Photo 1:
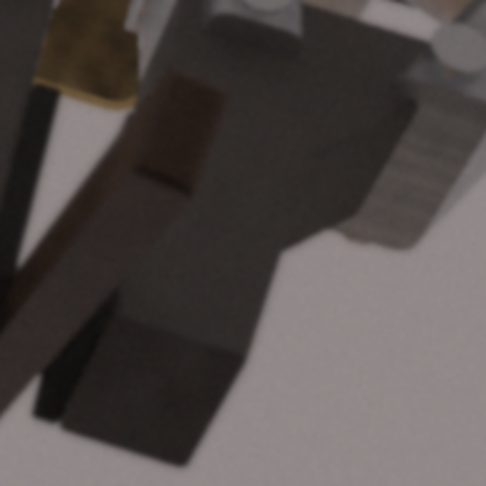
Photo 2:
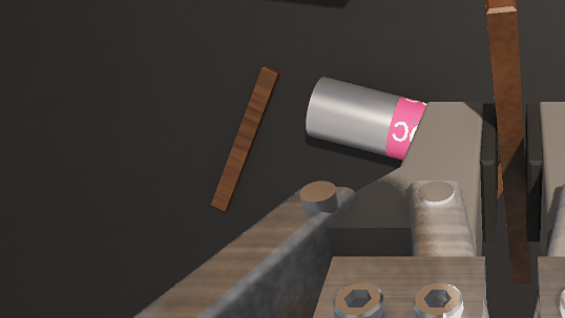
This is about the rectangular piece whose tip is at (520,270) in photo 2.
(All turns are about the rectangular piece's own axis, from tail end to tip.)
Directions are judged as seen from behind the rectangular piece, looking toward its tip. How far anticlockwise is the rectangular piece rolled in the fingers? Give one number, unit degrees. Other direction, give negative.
5

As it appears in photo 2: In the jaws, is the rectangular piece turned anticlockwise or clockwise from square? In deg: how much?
Anticlockwise, 5°

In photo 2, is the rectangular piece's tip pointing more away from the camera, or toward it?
Away

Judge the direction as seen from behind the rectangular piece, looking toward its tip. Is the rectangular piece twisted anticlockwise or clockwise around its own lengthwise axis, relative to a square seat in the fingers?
Anticlockwise

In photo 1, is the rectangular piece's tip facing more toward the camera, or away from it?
Toward
